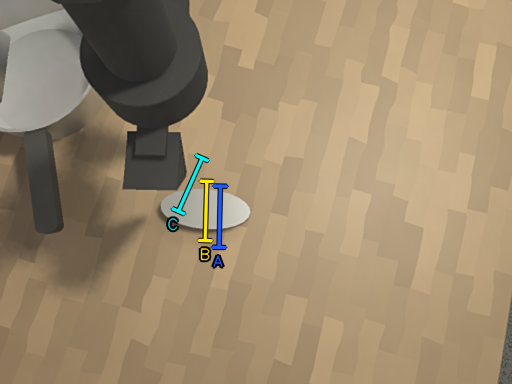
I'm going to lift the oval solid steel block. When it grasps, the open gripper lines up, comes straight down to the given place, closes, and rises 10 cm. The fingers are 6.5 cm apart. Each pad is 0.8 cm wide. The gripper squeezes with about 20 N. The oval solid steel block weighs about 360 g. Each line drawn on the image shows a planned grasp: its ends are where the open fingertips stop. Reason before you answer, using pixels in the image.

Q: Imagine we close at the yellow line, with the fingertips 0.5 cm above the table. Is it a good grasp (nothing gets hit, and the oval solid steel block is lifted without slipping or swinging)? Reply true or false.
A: Open fingertips: [205, 240] and [206, 181]
Way in: clear.
The fingers overlap it by 0.9 cm from their tips.
Width at the pads: 4.1 cm
Once gripped, the pads press on it head-on.
Weight: about 360 g
Center of mass: [206, 209], 0.1 cm horizontally from the middle of where it's gripped
The pads can hold that.
Answer: true
